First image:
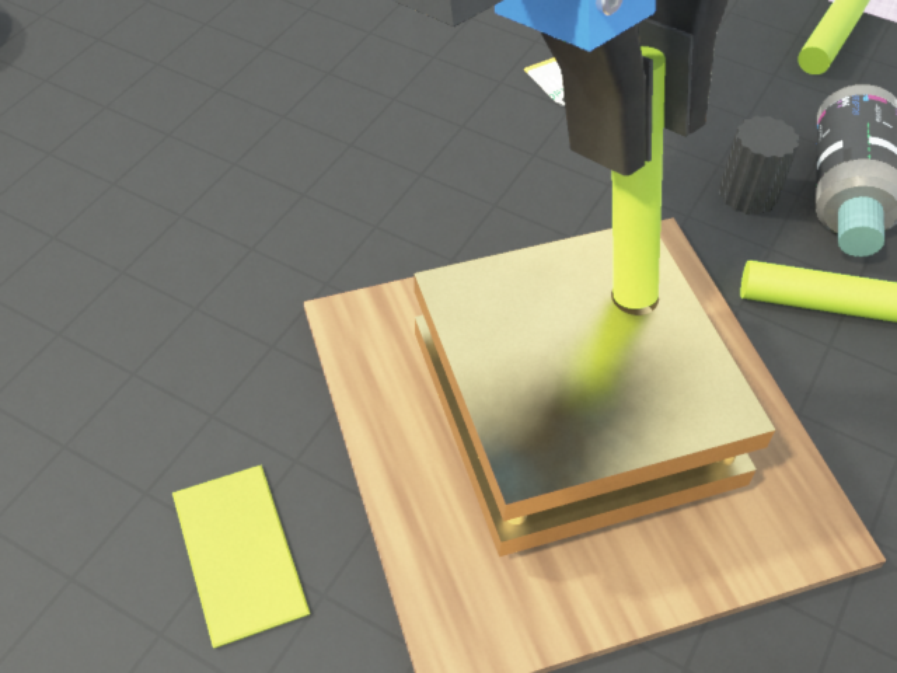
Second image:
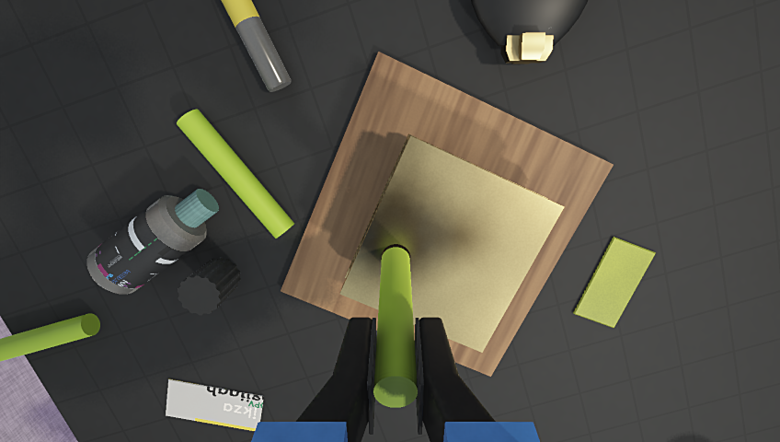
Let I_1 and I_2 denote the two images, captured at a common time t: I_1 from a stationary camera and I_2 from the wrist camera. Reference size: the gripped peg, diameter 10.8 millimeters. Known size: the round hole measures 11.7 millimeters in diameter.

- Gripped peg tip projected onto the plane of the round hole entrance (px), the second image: [395, 258]
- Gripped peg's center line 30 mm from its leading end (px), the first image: [636, 192]
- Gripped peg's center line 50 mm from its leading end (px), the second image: [395, 353]
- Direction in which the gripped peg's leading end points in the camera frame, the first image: [0.12, 0.72, 0.68]
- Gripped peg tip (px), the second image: [395, 259]
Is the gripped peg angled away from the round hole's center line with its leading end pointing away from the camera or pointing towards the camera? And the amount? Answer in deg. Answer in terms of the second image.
Towards, 12 degrees
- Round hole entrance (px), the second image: [395, 258]
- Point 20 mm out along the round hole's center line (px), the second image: [395, 277]
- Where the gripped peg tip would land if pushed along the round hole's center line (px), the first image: [635, 296]
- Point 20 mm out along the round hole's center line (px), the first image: [648, 240]
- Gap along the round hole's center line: 1.2 mm
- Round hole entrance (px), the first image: [635, 296]
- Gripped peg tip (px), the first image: [636, 293]
